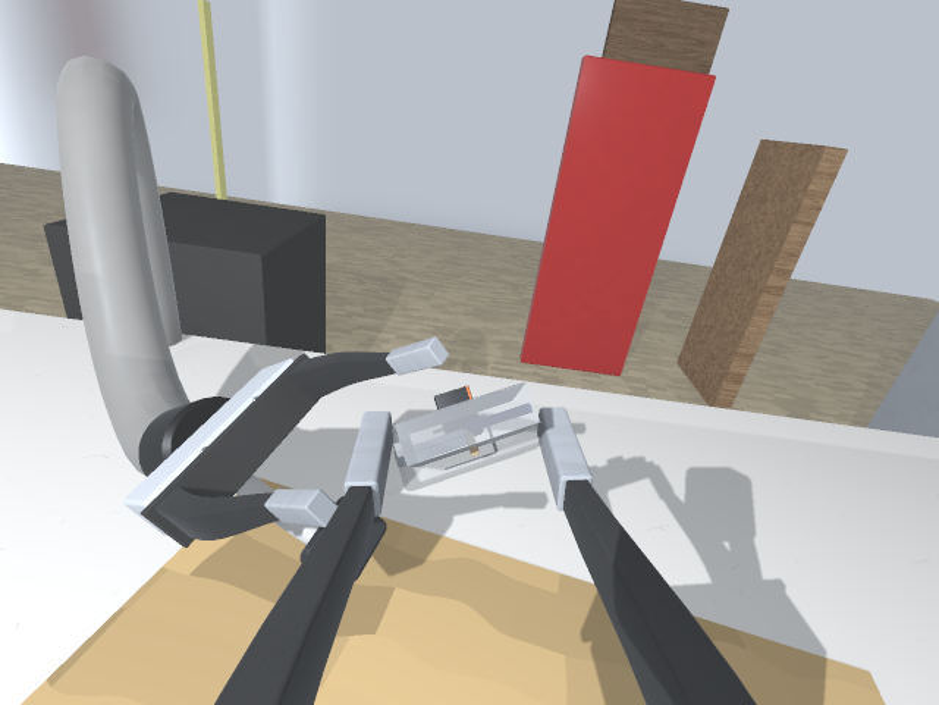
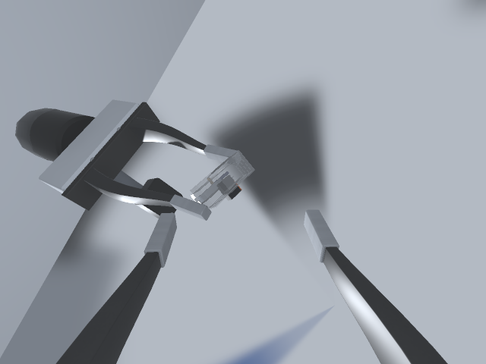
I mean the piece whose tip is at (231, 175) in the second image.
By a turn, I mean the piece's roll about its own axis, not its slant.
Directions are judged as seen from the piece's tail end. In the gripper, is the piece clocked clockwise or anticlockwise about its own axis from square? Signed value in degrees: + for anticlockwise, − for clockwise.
17
